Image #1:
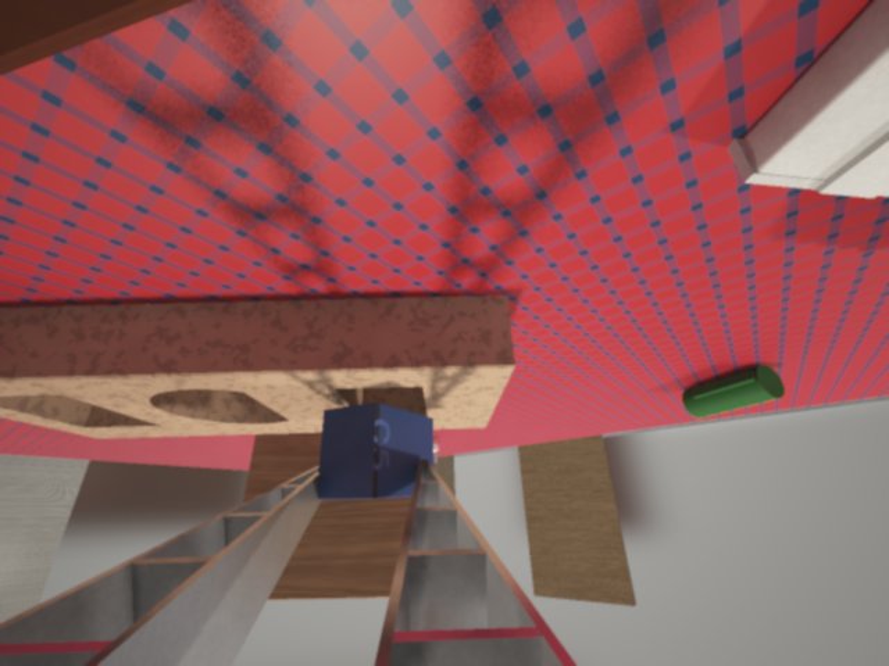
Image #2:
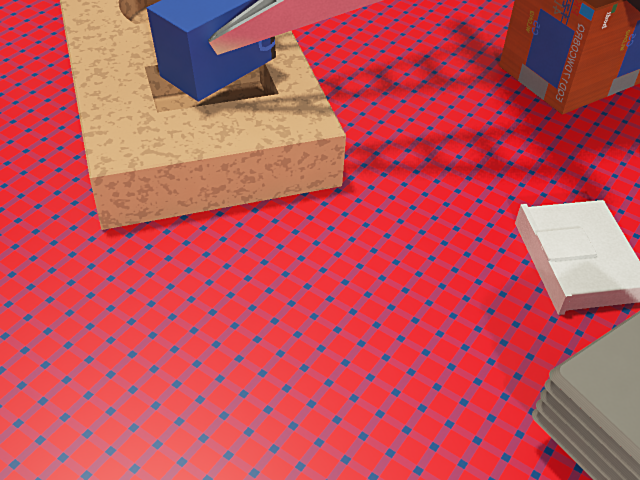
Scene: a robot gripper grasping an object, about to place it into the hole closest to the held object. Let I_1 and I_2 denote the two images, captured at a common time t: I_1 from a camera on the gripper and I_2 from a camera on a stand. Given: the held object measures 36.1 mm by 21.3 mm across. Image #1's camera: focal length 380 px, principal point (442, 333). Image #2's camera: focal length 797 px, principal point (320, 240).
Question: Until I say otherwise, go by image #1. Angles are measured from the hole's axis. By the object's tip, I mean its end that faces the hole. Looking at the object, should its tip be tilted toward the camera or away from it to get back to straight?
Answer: away

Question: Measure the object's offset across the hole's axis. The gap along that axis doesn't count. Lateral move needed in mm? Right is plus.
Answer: 1.7 mm

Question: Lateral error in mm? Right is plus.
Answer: -1.7 mm

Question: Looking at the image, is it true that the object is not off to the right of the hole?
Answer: Yes

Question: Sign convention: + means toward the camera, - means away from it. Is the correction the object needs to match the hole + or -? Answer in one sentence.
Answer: The correction is -.

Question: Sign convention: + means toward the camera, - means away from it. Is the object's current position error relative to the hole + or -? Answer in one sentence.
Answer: The error is +.
